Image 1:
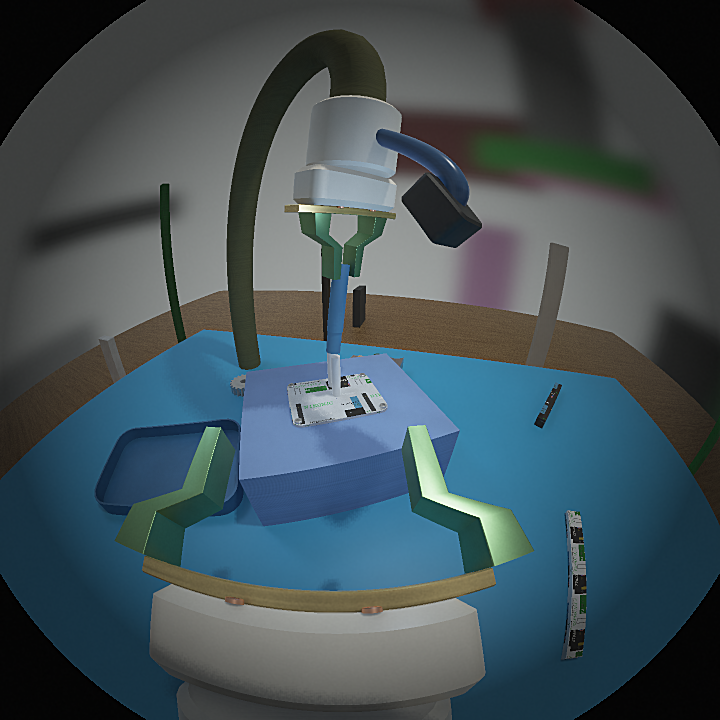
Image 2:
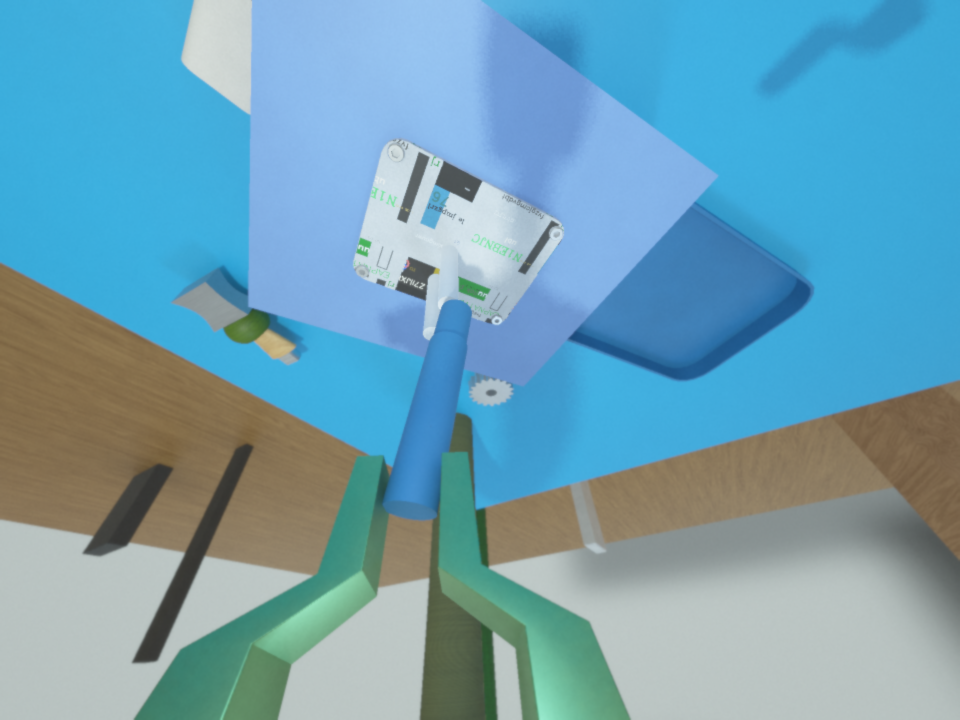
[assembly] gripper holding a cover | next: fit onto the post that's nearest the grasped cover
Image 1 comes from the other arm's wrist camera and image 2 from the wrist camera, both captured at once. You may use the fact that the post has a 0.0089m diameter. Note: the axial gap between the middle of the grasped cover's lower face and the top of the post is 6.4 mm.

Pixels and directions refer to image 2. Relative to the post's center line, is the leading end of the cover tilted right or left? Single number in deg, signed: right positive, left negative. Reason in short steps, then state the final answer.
Leading end at (456, 311)
50 mm back along its center line: (432, 413)
If it were straight, that would be at (456, 412)
The difference has a component of 24.5 px left
At about 3.19 px/mm, that's 24.5 / 3.19 = 7.7 mm
Its tail end leans asin(7.7 / 50) = 9° that way, so its leading end points right
Answer: 9
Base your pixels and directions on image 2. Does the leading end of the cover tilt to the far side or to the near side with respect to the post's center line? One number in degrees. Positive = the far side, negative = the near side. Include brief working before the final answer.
Leading end at (456, 311)
50 mm back along its center line: (432, 413)
If it were straight, that would be at (456, 412)
The difference has a component of 2.5 px to the far side
At about 1.8 px/mm, that's 2.5 / 1.8 = 1.4 mm
Its tail end leans asin(1.4 / 50) = 2° that way, so its leading end points to the near side
Answer: -2
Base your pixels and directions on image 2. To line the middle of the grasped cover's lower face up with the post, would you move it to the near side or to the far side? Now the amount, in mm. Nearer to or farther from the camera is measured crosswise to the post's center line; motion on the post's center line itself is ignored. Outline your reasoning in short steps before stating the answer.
Image 2: leading end at (456, 311), post at (448, 304)
Image 1: leading end at (333, 351), post at (335, 356)
Let g be the gap along the axis, d the offset away from image 2's camera, and s the offset to the right in image 2
s ≈ 3.5 mm
In image 2 it looks 2.6 mm out along the axis: 0.61 g + 0.79 d - 0.02 s = 2.6
In image 1 it looks 4.3 mm out along the axis: 0.9 g + 0.35 d - 0.26 s = 4.3
Solving: g = 6.4 mm, d = -1.6 mm
Answer: far side, 1.6 mm
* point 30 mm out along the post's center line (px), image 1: (334, 326)
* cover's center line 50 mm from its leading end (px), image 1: (338, 297)
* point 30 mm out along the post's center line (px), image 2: (446, 355)
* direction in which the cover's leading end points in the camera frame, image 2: [0.11, -0.74, 0.66]
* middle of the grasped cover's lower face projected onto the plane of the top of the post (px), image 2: (456, 302)
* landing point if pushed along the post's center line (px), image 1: (333, 358)
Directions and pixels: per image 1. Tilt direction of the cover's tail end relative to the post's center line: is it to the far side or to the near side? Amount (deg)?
far side, 6°
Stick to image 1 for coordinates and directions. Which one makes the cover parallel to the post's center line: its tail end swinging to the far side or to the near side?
near side
